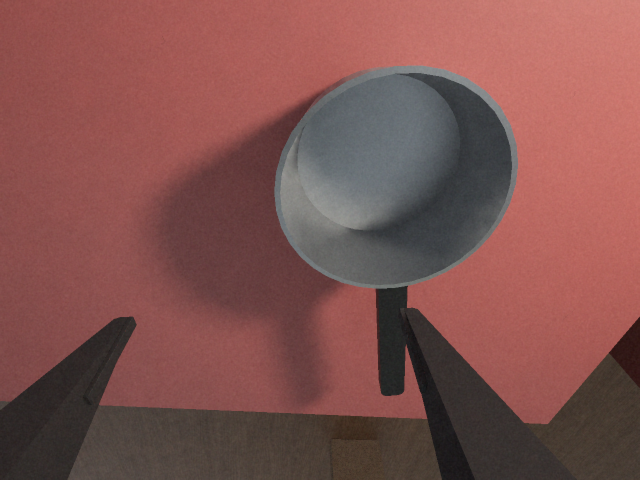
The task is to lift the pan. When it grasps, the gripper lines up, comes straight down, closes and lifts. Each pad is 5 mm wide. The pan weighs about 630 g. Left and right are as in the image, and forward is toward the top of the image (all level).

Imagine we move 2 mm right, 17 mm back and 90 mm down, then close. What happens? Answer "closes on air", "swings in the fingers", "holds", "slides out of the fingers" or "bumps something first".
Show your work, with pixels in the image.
Open fingertips: [203, 234] and [367, 229]
Their height above the table: 68 mm
Way in: clear.
Between the pads: nothing. They close 4 mm short of it.
Answer: closes on air

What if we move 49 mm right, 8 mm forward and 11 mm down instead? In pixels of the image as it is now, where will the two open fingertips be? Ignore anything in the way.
[262, 285] and [512, 277]
